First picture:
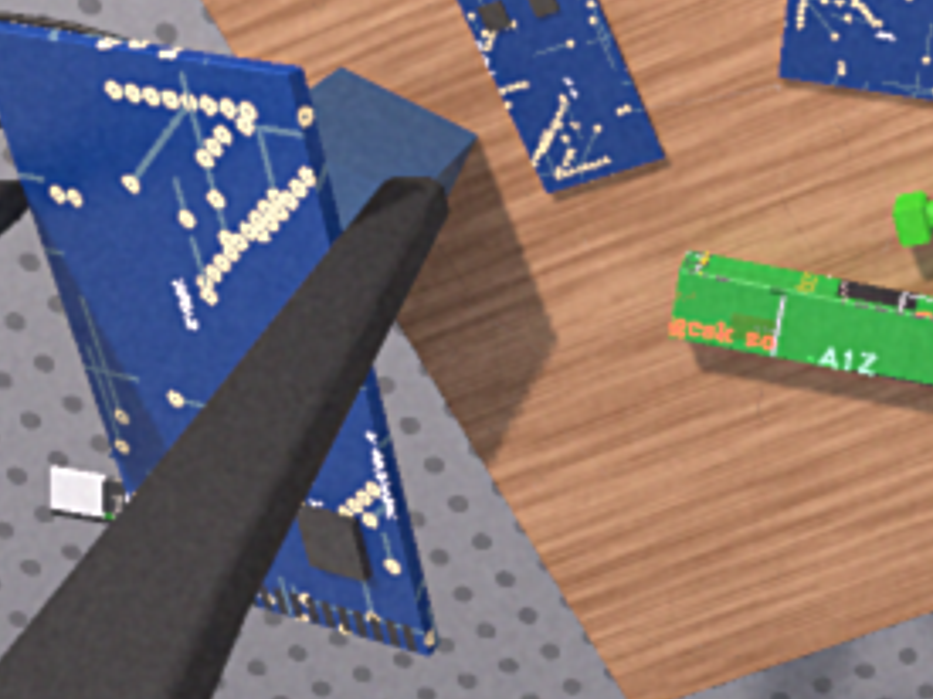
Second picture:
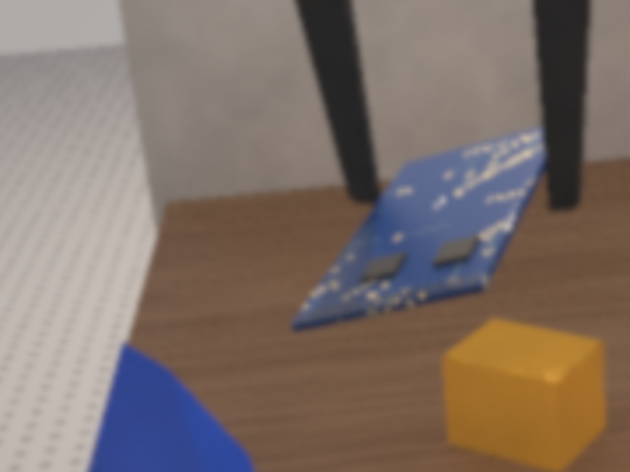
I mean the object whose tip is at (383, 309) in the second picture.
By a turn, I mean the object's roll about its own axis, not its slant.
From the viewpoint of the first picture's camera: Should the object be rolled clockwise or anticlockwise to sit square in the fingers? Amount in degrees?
anticlockwise, 16°

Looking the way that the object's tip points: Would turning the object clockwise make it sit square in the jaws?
no

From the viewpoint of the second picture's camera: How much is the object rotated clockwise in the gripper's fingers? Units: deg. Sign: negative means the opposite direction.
-16

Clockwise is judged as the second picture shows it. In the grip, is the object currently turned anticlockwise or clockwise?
anticlockwise
